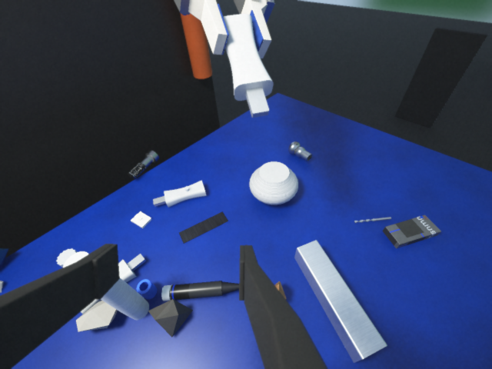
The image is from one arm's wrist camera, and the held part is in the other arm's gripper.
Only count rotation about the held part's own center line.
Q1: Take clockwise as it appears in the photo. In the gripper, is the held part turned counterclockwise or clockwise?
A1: counterclockwise
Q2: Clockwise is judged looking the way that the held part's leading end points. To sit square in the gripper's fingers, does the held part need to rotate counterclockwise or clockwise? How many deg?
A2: counterclockwise, 17°
